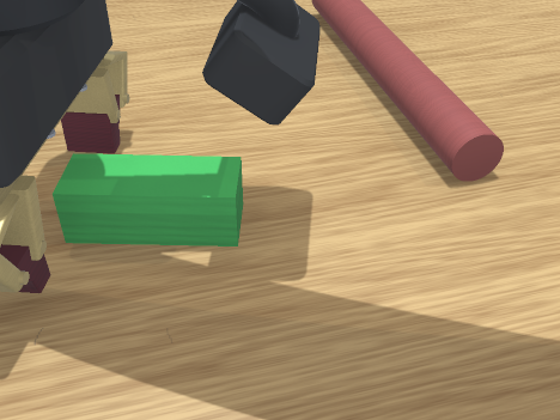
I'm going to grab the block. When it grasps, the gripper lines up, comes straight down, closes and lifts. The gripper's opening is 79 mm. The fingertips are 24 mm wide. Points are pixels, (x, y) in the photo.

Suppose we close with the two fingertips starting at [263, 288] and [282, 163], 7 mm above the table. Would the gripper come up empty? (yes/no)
yes
